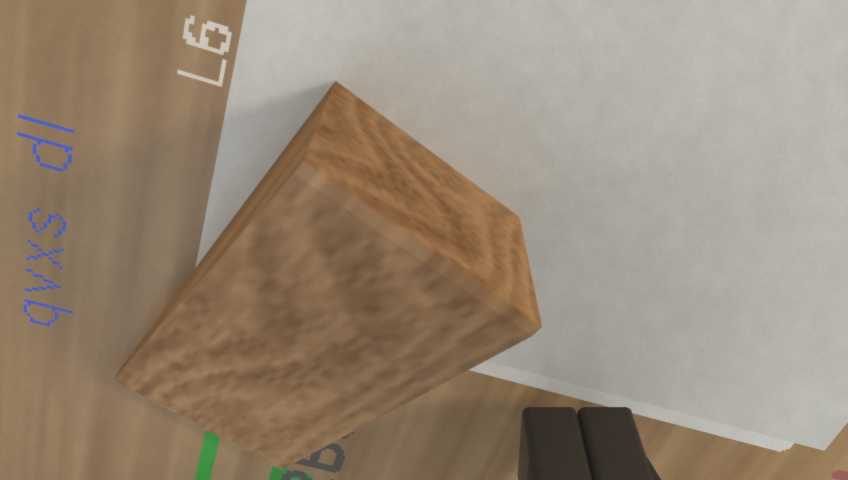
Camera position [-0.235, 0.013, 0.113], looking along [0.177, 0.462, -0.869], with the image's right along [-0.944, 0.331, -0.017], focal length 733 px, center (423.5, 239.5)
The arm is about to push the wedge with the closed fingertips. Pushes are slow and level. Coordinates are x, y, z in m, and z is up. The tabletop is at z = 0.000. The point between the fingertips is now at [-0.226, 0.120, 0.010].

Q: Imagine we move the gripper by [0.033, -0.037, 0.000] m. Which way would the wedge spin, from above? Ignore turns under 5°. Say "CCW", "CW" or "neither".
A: CW

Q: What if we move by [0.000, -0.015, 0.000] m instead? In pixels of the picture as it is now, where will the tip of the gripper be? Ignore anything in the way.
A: [553, 387]
